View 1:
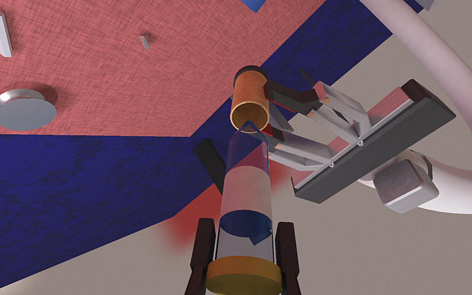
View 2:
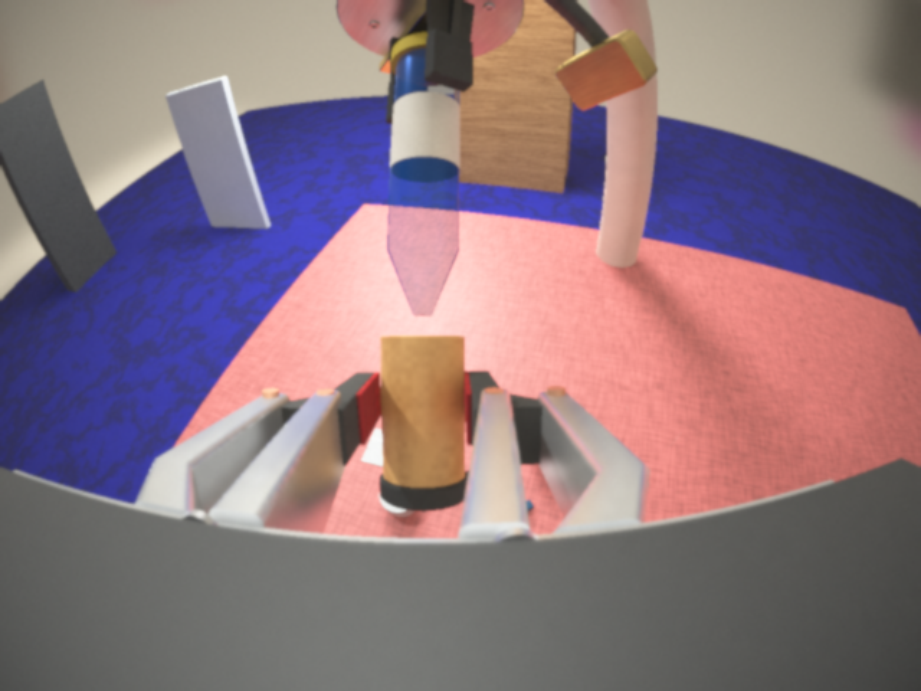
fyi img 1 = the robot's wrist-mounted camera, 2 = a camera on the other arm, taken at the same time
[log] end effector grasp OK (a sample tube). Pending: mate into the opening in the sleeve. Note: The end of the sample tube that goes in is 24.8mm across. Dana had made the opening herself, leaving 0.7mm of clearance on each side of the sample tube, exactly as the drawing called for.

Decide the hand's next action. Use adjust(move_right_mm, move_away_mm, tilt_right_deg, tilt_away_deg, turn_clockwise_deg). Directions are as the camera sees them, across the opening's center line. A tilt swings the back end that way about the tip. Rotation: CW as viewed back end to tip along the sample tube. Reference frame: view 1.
adjust(0.1, 0.0, -1, 0, 0)
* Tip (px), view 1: [249, 124]
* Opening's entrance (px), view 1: [249, 118]
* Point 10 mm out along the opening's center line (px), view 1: [249, 126]
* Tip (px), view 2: [422, 315]
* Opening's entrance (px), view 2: [422, 336]
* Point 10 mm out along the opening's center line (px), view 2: [422, 306]
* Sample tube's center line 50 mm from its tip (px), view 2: [424, 175]
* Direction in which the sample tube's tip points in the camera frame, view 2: [0.00, 1.00, 0.01]
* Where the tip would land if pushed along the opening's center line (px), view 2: [422, 336]
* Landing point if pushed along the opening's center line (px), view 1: [249, 118]
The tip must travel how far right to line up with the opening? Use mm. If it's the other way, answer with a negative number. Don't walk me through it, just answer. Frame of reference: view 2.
0.0
